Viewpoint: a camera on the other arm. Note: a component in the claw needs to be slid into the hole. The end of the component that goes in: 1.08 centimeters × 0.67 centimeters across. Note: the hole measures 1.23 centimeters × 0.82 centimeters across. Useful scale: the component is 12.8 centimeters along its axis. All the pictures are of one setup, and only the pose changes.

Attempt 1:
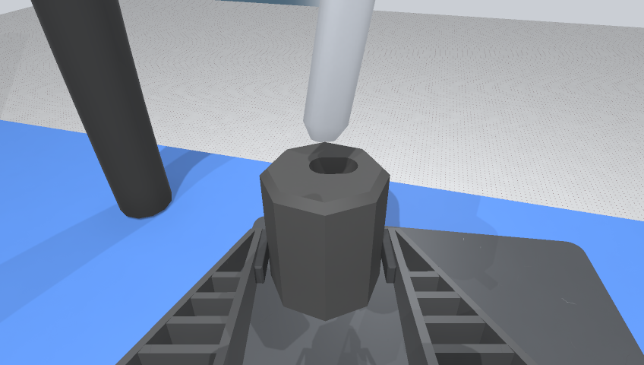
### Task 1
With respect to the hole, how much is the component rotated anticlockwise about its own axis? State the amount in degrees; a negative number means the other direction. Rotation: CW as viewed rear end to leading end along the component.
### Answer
21.6
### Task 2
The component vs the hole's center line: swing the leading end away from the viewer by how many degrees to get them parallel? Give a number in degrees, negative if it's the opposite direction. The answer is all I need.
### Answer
-1.2
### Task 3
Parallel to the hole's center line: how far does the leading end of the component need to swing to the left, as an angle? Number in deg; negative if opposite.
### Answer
-9.4
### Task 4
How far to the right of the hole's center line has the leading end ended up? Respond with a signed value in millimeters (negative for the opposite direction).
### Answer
-2.5
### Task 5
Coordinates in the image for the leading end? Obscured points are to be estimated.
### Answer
(323, 137)
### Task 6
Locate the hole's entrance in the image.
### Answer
(333, 165)
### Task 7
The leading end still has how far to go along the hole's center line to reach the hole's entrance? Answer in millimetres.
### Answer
8.5 mm

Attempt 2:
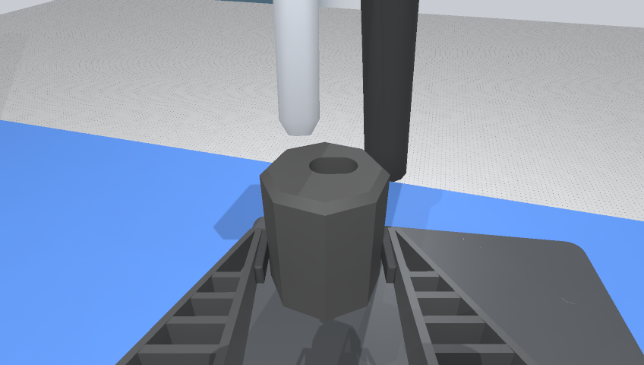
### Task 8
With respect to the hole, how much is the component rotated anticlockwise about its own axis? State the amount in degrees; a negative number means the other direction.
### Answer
0.7
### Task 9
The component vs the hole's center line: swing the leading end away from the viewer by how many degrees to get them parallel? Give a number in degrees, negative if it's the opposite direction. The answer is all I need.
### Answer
10.3
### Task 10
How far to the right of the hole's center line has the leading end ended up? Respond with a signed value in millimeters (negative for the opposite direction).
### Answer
-8.6
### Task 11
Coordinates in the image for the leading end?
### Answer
(299, 133)
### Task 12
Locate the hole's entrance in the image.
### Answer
(333, 165)
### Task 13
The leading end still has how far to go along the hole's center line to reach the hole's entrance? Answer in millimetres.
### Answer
3.6 mm

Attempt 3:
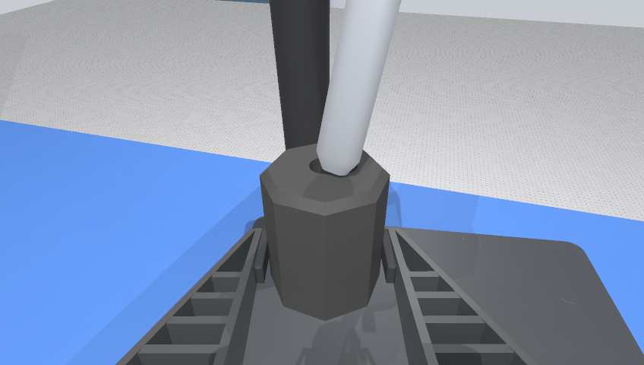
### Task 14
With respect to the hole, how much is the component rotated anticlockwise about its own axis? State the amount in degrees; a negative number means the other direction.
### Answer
-23.7
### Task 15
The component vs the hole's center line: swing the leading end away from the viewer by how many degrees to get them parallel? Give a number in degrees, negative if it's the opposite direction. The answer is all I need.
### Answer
6.0
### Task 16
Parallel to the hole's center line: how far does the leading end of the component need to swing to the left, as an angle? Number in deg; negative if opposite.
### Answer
-11.0
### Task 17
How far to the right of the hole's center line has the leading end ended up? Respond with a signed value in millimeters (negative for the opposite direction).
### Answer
0.3
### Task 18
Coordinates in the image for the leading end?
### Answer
(334, 170)
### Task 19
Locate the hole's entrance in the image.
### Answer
(333, 165)
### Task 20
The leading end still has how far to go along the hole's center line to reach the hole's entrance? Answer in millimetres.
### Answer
0.8 mm

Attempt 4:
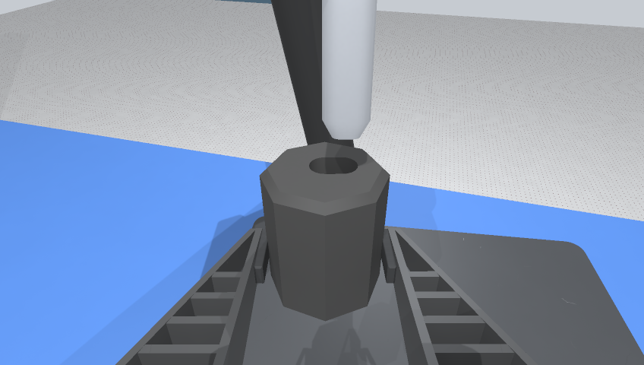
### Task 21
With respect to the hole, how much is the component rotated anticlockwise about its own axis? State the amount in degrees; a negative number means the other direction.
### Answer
0.8
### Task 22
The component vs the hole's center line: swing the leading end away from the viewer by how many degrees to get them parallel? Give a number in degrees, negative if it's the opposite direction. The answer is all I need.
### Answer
7.5
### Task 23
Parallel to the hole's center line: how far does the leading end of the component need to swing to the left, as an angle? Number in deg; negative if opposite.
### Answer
0.0
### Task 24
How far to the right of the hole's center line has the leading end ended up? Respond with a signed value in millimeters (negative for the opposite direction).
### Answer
2.8
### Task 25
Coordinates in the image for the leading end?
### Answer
(345, 136)
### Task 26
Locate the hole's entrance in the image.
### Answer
(333, 165)
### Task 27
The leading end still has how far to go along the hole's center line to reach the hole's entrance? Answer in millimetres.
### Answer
9.9 mm

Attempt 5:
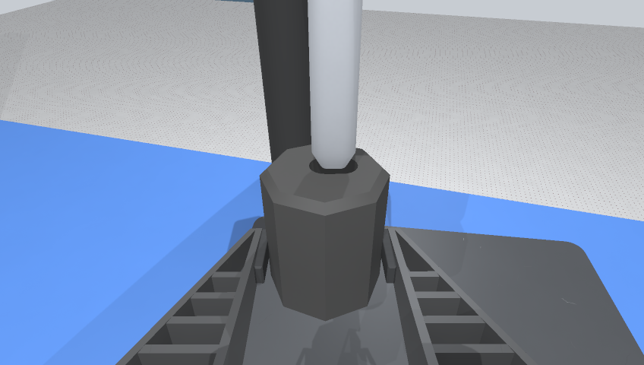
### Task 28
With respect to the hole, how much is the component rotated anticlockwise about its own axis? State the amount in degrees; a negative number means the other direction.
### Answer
0.0
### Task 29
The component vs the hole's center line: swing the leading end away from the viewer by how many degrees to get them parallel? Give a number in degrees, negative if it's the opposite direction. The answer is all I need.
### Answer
0.0
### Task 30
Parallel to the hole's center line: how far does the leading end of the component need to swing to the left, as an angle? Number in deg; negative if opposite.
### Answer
0.0
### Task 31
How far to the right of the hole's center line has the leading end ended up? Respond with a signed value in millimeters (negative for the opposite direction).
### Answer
0.0
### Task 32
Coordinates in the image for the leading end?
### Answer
(333, 164)
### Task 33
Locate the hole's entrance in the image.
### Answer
(333, 165)
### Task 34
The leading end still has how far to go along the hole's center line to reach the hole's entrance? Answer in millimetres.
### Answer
0.2 mm

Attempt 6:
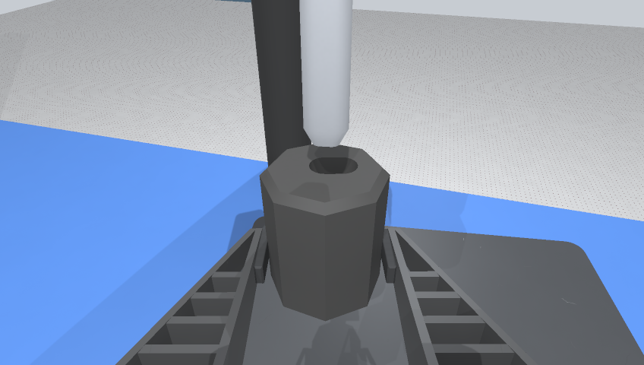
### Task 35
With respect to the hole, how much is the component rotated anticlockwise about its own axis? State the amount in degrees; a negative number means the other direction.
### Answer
-8.1
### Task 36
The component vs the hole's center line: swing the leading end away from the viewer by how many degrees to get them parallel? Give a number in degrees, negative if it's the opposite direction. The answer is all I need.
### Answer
4.4
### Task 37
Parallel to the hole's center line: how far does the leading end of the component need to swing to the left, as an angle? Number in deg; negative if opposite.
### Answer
0.1
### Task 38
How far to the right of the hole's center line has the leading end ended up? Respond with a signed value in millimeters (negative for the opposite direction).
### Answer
-1.8
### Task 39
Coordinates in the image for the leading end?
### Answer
(326, 143)
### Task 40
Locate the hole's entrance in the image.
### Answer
(333, 165)
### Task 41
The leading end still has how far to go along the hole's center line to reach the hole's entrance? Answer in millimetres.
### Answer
6.2 mm

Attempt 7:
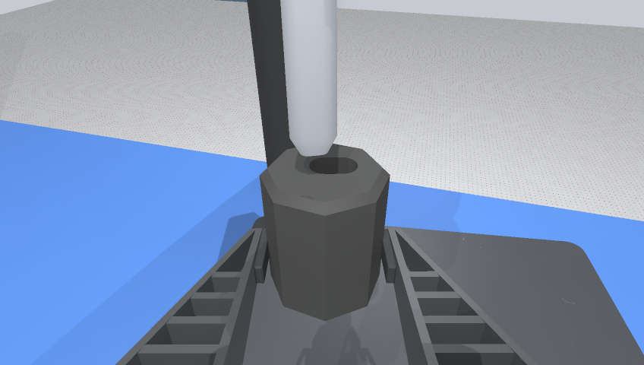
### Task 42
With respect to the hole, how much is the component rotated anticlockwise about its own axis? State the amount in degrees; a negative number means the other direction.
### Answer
11.3
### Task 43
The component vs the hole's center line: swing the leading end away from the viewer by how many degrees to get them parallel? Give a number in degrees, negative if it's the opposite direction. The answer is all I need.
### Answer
4.6
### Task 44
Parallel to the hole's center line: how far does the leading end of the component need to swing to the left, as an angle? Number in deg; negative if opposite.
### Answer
0.8
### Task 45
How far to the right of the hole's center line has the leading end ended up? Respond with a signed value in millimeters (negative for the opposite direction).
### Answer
-4.6
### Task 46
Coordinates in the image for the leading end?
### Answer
(314, 152)
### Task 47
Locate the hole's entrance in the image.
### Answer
(333, 165)
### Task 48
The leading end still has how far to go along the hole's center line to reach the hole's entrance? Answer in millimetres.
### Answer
6.6 mm

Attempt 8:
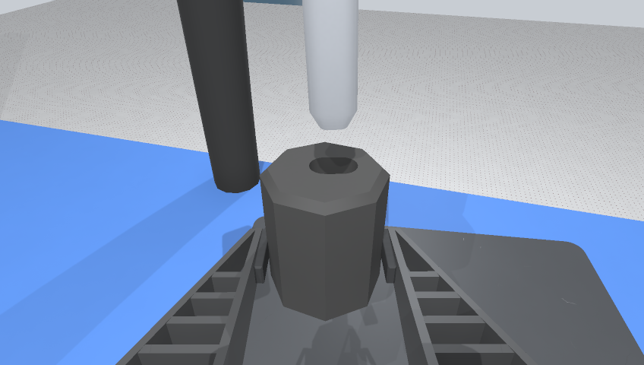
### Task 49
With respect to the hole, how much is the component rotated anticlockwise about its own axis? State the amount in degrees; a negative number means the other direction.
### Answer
0.5
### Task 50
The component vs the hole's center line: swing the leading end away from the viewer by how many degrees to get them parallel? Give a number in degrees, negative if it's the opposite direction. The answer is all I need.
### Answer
-0.6
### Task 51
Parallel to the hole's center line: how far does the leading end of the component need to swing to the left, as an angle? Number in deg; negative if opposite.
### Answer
2.0
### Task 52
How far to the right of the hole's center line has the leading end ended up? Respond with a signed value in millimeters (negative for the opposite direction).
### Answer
0.0
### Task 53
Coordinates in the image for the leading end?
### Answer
(333, 126)
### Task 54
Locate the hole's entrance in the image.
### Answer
(333, 165)
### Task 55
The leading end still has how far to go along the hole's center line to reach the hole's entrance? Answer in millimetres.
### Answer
11.5 mm
